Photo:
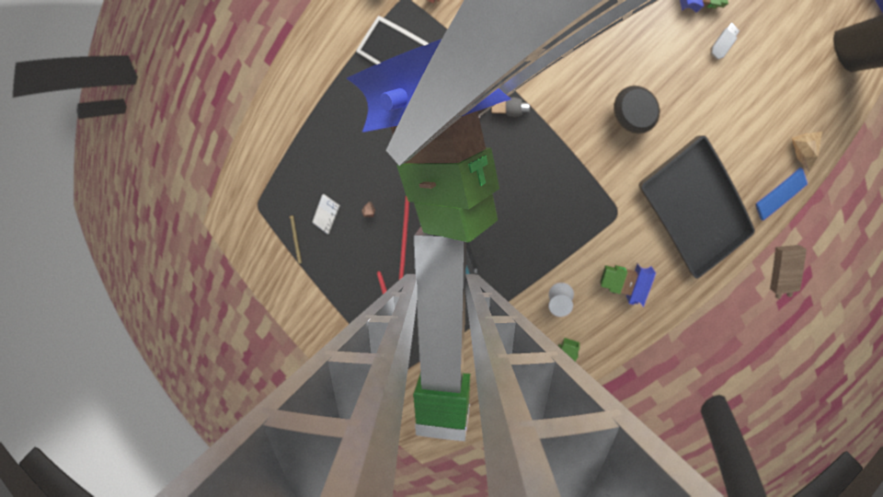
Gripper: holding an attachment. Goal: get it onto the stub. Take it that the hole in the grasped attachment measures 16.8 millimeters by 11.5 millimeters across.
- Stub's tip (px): (441, 231)
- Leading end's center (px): (459, 226)
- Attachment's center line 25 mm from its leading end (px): (440, 149)
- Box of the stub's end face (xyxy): [414, 226, 466, 237]
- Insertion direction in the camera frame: [0.01, 0.94, 0.35]
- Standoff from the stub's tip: 3 mm
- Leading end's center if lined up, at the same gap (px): (441, 223)
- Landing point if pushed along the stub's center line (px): (459, 234)
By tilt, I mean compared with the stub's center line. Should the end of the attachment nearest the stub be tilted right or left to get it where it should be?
left
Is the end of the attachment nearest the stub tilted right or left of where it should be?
right
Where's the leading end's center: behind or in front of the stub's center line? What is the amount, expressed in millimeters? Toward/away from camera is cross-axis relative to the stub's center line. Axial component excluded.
3 mm in front
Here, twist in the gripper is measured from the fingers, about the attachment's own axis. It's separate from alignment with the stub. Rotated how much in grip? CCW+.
-12.9°
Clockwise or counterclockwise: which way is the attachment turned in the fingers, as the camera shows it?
clockwise
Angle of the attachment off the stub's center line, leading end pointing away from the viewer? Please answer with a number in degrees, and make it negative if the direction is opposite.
8.7
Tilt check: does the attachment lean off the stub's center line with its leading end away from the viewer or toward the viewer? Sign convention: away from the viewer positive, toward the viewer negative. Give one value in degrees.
8.7
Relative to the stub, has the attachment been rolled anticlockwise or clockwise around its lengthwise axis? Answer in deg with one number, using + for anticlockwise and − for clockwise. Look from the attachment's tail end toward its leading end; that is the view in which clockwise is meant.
-35.8
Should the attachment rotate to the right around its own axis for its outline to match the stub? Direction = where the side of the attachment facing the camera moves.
Yes
